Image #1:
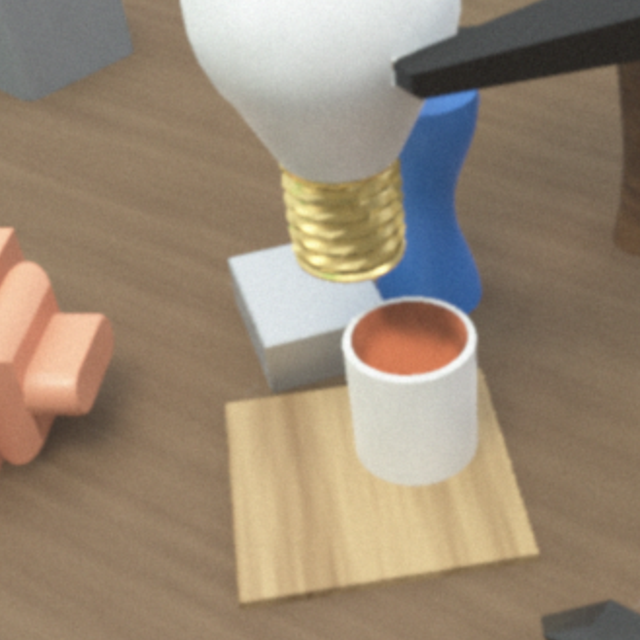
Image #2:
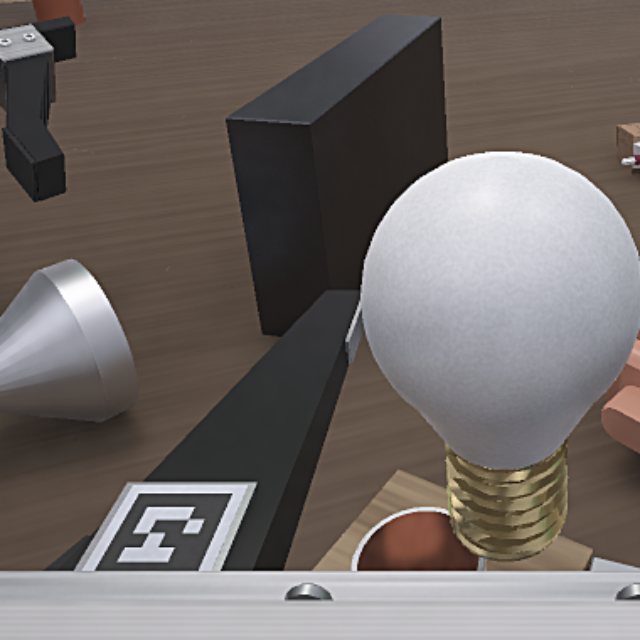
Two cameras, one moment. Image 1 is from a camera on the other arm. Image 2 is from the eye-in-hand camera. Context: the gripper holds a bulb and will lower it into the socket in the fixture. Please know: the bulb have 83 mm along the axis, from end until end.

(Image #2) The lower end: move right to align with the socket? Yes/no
No
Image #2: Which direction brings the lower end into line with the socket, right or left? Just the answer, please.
Left
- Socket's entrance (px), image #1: (409, 336)
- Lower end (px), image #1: (350, 252)
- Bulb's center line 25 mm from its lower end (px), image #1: (339, 153)
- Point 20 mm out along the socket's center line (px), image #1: (404, 263)
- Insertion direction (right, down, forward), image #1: [0.01, 0.70, 0.71]
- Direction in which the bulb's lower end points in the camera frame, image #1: [0.01, 0.70, 0.71]
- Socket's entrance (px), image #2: (418, 560)
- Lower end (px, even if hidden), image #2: (508, 513)
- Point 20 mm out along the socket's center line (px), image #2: (412, 493)
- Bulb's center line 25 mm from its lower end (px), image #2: (506, 424)
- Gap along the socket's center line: 12.5 mm
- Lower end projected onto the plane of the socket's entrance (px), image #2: (508, 554)
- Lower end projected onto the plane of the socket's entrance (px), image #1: (355, 296)
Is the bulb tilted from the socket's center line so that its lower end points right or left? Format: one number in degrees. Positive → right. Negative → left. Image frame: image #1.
0
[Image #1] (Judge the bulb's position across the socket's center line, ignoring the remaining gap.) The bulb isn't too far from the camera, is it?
Yes, it is.
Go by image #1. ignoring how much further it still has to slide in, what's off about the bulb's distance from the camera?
it's too far
